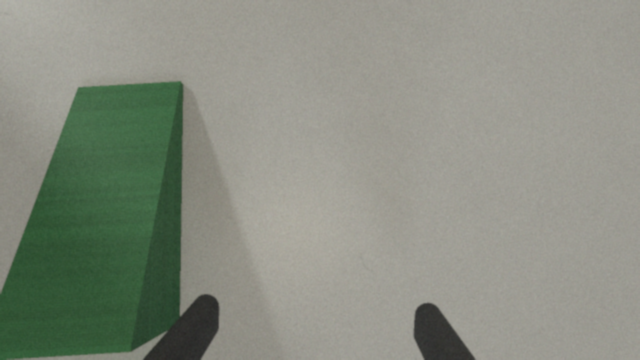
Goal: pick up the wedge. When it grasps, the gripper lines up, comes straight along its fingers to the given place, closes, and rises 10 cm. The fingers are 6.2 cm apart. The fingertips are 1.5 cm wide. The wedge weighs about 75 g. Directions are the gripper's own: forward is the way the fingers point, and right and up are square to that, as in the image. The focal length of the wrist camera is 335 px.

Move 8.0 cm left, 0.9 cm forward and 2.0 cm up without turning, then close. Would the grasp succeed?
Yes.

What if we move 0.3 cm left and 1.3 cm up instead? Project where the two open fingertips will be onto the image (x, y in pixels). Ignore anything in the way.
(210, 275) and (406, 282)
